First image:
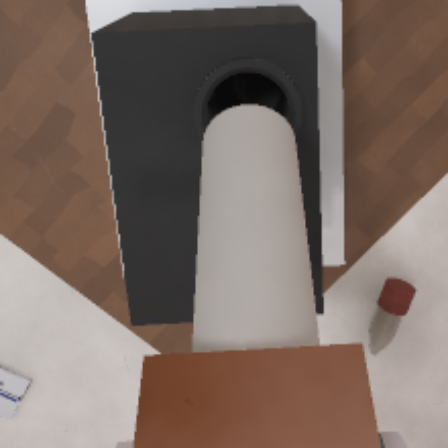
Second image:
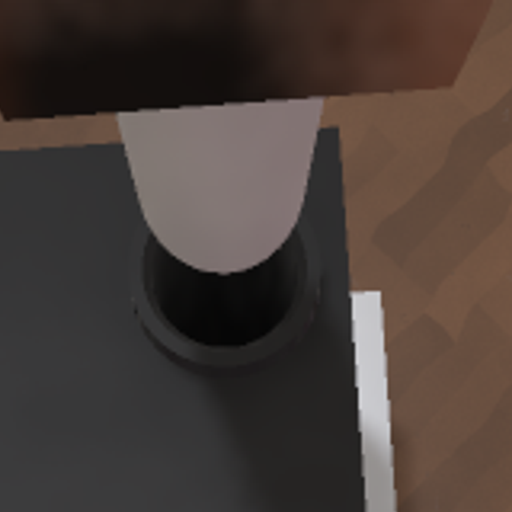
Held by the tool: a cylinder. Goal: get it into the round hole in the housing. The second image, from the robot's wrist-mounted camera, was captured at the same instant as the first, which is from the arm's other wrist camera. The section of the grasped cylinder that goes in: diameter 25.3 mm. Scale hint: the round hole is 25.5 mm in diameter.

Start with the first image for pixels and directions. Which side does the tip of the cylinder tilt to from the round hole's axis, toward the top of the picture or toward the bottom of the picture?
up

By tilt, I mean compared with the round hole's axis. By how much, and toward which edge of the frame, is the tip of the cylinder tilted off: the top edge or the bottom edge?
19° toward the top edge

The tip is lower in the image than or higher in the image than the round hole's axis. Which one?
lower

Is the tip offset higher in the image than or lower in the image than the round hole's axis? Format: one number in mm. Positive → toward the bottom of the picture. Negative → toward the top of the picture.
3
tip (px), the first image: [249, 145]
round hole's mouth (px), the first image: [248, 115]
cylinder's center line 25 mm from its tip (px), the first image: [251, 201]
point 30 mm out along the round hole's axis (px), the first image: [248, 137]
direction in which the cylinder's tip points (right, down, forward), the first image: [-0.05, -0.67, 0.74]
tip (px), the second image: [221, 175]
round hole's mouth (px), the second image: [224, 269]
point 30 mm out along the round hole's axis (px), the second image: [219, 149]
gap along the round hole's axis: 28 mm
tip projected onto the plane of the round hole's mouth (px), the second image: [225, 285]
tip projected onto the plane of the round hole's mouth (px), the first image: [249, 124]
